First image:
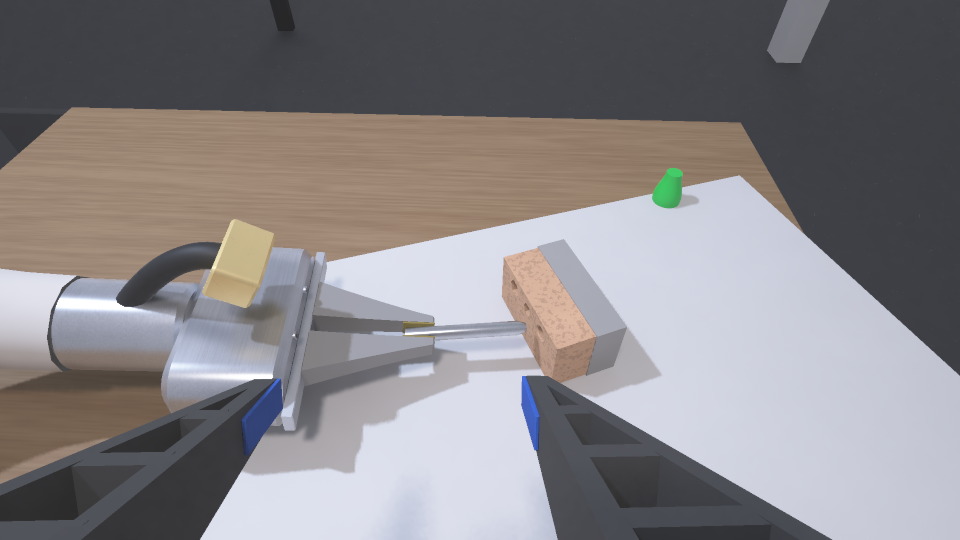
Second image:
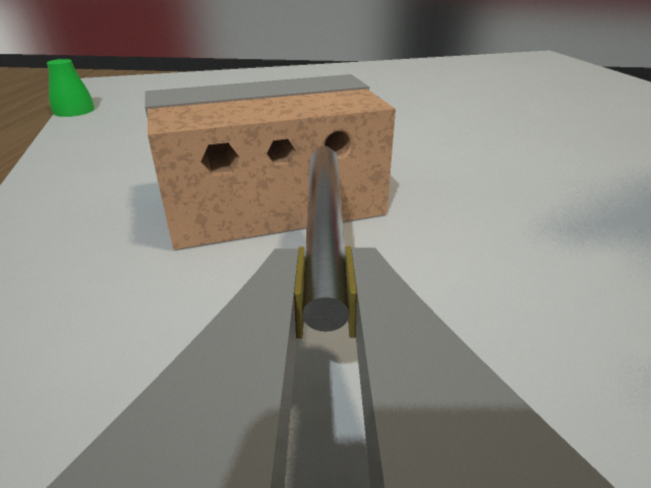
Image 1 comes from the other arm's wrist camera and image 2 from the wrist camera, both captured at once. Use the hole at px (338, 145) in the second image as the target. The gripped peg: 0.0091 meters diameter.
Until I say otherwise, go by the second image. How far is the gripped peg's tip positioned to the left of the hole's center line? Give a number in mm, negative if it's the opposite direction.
+7.1
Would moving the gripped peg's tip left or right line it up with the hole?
Right
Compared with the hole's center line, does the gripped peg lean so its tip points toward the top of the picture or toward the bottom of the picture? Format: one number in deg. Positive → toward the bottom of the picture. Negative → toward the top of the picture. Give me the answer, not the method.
-1
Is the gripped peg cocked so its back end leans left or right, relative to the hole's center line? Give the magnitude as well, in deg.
Left, 17°
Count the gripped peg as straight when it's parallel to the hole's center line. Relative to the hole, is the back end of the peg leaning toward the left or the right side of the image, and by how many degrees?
Toward the left side, 17 degrees
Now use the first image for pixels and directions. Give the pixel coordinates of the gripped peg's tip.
(526, 327)
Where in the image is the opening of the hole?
(540, 333)
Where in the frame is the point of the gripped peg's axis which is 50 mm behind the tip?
(446, 332)
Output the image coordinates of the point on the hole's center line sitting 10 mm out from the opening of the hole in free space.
(525, 338)
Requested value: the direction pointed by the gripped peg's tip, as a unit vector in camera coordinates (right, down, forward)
[1.00, -0.06, 0.02]
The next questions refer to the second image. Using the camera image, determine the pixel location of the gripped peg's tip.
(324, 153)
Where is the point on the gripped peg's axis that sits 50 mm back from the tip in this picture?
(324, 241)
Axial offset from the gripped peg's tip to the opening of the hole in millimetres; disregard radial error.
6.5 mm
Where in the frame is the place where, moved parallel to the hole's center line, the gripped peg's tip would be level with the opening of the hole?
(318, 146)
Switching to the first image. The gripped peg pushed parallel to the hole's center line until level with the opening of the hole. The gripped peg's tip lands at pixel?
(535, 324)
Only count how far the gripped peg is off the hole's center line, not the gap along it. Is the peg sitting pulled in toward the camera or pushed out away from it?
Pushed out away from the camera, 3.5 mm.
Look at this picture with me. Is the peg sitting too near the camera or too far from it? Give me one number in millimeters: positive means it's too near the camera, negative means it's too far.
-3.5 mm
